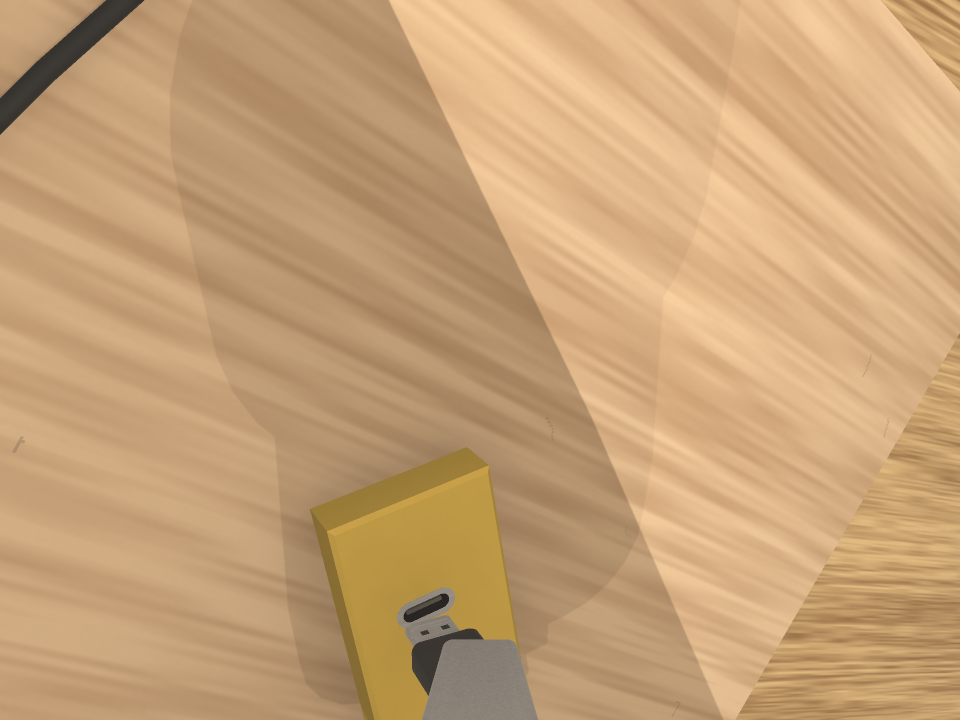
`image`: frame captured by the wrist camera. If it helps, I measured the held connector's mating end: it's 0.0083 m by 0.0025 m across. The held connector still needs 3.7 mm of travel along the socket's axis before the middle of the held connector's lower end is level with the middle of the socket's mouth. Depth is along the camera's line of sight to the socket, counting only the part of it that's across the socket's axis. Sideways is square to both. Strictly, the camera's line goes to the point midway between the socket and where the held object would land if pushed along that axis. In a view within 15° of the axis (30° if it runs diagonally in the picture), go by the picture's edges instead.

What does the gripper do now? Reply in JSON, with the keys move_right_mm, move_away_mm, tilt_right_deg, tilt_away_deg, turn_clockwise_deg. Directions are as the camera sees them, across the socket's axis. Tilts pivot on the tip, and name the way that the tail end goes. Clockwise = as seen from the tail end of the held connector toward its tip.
{"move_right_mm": 1.7, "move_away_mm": 0.1, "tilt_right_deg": 3, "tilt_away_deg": 1, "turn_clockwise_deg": -9}
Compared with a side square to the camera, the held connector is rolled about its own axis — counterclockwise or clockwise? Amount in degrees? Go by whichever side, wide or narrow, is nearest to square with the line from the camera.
27° clockwise
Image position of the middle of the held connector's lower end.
[427, 625]
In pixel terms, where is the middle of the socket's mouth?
[426, 607]
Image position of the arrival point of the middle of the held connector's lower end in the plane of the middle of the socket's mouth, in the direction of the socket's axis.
[418, 613]
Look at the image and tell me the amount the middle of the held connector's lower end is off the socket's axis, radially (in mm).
2
